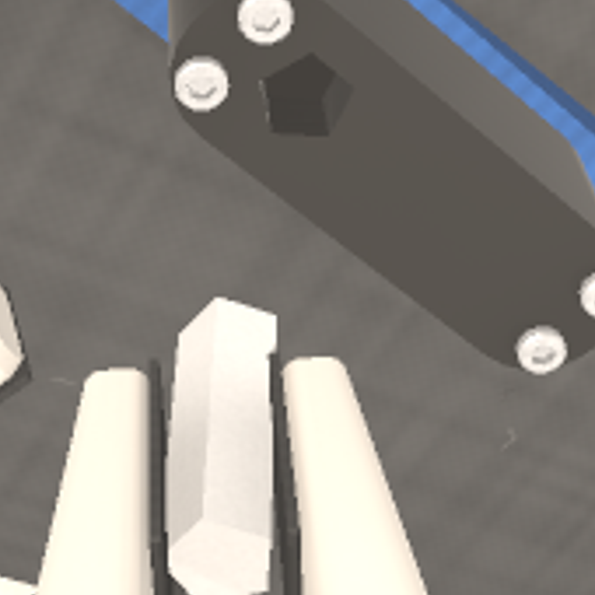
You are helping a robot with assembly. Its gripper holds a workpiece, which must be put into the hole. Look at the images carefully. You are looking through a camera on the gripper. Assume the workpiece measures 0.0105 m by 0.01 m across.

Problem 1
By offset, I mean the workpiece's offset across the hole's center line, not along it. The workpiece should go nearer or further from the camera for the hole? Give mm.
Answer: Nearer, 11.7 mm.
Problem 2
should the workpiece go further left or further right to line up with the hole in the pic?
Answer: further right
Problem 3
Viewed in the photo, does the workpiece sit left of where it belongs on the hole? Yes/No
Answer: Yes
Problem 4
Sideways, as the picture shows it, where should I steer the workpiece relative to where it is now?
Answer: Further right
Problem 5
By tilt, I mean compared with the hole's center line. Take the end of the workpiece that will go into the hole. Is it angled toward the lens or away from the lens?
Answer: Toward the lens
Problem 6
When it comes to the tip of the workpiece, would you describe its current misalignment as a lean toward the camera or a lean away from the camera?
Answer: Toward
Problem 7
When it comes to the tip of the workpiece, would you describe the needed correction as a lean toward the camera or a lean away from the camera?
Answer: Away
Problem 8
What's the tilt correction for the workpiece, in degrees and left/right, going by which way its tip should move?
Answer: 5° left
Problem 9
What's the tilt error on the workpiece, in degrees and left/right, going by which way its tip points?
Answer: 5° right
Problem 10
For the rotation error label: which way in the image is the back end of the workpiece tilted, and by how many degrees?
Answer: Left, 5°
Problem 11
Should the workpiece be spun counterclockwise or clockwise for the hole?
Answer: Clockwise
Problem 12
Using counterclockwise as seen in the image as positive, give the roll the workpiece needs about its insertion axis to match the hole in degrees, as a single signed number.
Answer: -21
